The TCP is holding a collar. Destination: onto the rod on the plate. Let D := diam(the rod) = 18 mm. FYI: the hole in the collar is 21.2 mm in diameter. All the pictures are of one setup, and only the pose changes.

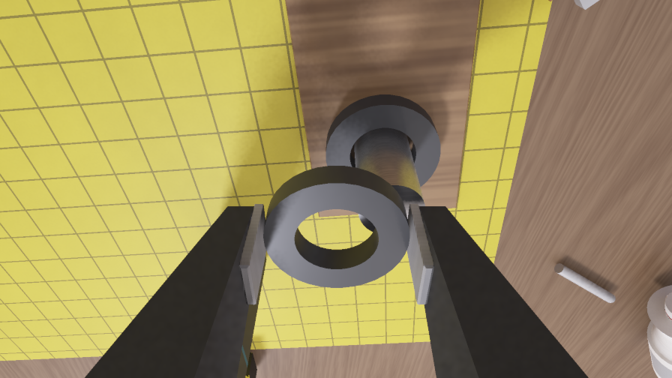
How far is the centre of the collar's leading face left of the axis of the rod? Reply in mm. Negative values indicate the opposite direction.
14.9
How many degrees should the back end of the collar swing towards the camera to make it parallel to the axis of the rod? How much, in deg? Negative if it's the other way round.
0
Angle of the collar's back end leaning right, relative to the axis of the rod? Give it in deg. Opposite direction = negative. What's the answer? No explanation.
0
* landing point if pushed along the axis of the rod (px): [336, 214]
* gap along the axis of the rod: 3.0 mm

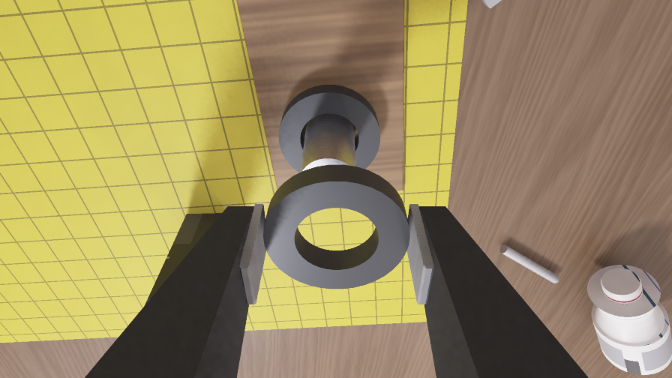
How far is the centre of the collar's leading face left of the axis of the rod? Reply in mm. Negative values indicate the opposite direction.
-2.5
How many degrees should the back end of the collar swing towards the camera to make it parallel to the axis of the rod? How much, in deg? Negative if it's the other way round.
0
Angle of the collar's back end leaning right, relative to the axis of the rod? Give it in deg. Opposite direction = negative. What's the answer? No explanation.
0
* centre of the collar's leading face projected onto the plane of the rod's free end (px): [336, 177]
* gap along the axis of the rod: 20.7 mm

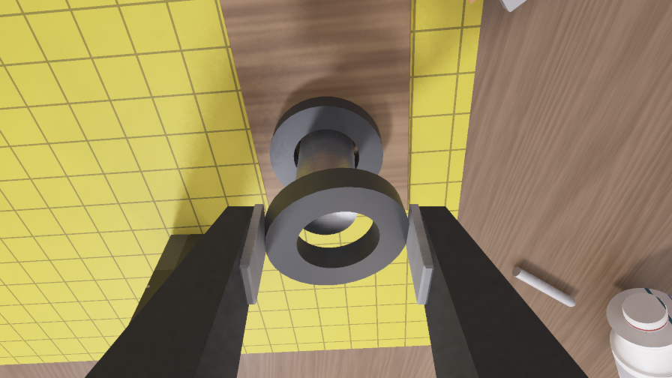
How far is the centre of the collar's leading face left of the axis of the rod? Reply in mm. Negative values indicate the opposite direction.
-2.8
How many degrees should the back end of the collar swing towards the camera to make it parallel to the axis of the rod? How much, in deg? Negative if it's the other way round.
5
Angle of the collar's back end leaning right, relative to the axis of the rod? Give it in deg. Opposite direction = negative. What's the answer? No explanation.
8
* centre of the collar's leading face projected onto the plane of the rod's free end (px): [334, 212]
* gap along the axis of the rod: 3.7 mm

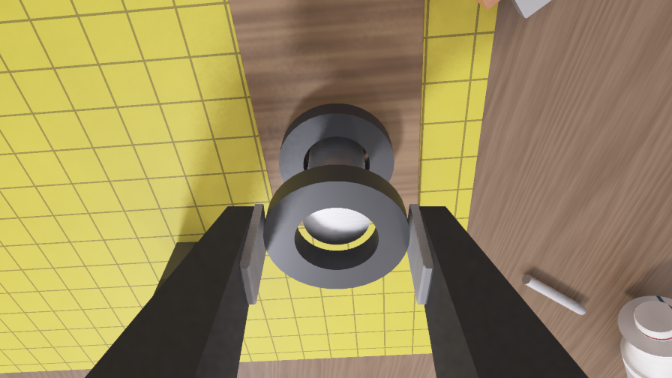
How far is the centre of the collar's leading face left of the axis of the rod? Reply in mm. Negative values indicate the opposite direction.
0.0
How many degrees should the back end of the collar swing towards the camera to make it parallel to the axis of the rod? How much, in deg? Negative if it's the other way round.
0
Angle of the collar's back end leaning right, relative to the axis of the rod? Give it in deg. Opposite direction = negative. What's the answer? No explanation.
0
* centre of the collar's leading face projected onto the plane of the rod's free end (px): [336, 220]
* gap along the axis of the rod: 0.6 mm

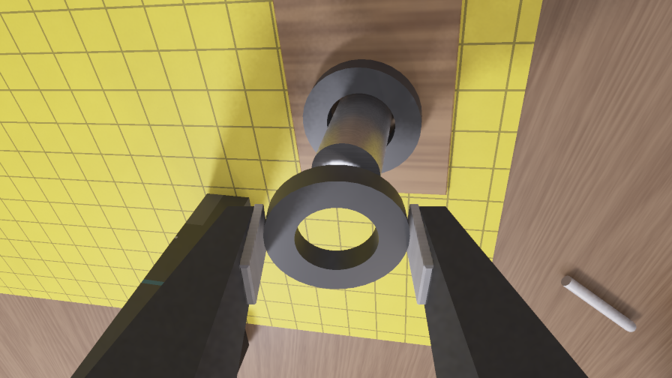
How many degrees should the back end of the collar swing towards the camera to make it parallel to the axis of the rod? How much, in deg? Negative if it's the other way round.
-3
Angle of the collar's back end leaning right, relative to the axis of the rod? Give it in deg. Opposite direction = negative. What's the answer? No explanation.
11
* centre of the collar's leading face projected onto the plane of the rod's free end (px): [340, 210]
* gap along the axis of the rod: 4.9 mm
